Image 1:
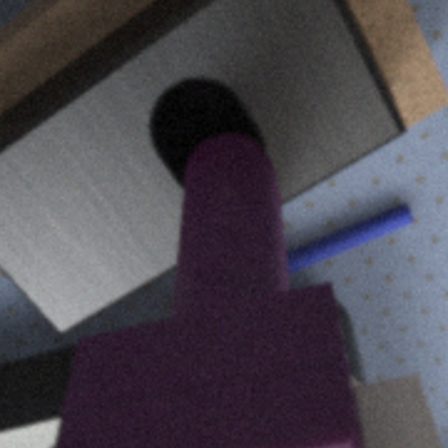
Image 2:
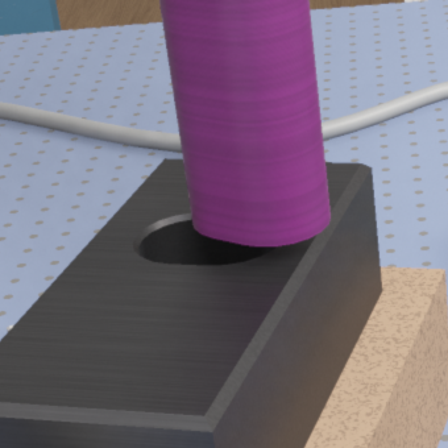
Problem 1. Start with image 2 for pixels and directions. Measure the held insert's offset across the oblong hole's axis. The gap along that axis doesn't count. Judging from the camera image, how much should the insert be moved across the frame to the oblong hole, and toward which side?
10.6 mm toward the left
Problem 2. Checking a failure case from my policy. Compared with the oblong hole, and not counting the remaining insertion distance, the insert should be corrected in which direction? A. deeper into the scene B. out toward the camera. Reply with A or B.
A
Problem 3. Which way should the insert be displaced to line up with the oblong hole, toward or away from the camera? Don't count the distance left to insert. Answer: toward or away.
away
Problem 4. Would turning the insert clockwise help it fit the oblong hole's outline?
No.
